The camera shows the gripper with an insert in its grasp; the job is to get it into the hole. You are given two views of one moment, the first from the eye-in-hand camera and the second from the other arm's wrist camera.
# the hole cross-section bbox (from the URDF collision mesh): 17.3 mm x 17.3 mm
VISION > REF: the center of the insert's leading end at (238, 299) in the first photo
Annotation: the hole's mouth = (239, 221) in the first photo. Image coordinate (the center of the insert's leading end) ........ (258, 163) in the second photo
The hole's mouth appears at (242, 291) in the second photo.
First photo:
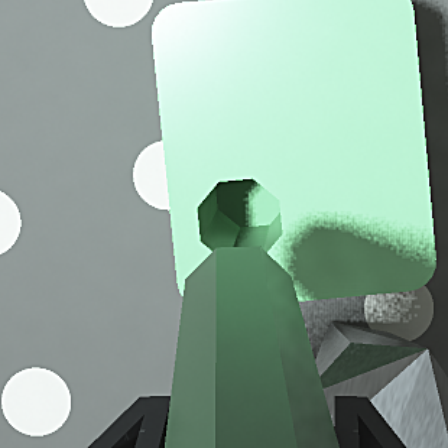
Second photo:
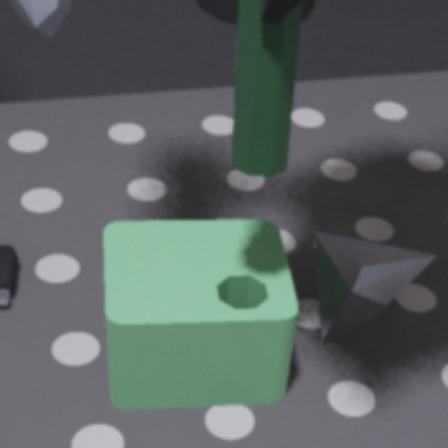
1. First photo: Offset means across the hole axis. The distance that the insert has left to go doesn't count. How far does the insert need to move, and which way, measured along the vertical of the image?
2 mm toward the top

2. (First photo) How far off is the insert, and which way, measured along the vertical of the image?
2 mm toward the bottom

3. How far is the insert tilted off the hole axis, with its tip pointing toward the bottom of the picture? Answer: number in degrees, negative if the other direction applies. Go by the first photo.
+1

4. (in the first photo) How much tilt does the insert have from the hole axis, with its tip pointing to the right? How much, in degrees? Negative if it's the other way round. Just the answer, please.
-6

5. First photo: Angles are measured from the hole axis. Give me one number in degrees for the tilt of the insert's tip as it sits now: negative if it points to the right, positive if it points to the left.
+6°
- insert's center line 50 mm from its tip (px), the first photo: (247, 426)
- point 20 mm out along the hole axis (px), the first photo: (230, 243)
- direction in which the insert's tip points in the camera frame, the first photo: [-0.11, -0.04, 0.99]
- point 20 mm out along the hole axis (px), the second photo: (246, 246)
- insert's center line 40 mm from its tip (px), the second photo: (268, 33)
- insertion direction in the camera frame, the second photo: [-0.10, 0.68, 0.72]
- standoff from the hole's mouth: 50 mm
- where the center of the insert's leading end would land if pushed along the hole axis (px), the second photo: (247, 284)
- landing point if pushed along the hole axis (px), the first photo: (259, 229)
